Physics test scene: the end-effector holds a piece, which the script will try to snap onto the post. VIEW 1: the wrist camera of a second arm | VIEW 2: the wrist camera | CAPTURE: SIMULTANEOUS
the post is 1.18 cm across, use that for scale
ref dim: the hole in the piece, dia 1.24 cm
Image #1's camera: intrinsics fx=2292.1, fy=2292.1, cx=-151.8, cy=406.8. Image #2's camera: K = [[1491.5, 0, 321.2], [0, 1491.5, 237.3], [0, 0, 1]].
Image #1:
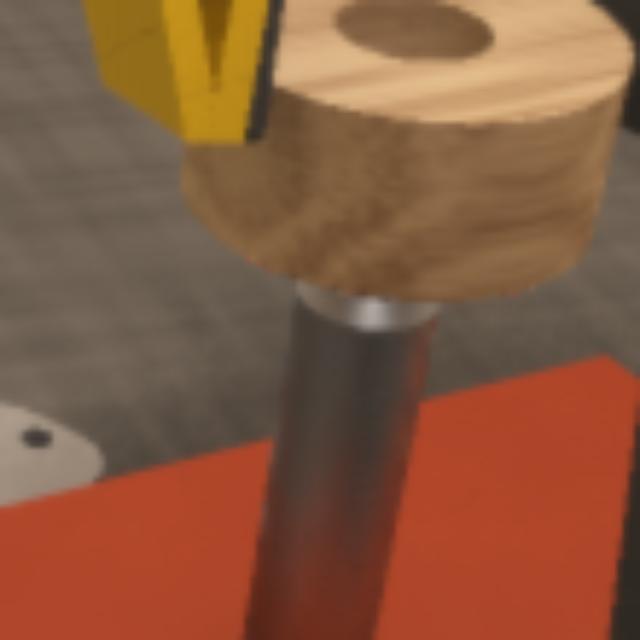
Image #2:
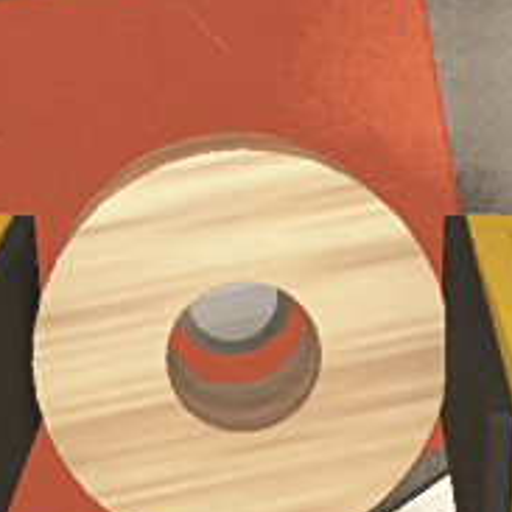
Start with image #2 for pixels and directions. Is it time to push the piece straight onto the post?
Yes. It's lined up and straight, so push it straight on.

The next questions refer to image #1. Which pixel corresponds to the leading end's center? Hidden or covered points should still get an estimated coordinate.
(383, 199)

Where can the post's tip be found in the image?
(371, 275)

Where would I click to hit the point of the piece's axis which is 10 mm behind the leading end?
(403, 87)

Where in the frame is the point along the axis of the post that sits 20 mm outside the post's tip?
(409, 53)

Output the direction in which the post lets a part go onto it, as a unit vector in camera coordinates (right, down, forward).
[-0.03, 0.84, 0.55]

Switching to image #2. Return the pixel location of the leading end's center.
(235, 316)

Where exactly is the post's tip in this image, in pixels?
(232, 297)

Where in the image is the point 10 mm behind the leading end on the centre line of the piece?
(240, 342)

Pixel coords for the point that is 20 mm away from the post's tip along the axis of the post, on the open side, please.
(243, 349)

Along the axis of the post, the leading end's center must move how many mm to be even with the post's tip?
7 mm

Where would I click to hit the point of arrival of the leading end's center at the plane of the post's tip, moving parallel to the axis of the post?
(231, 299)

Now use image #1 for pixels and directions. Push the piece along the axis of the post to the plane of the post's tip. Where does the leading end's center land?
(370, 273)

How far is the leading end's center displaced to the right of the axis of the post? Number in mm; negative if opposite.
0
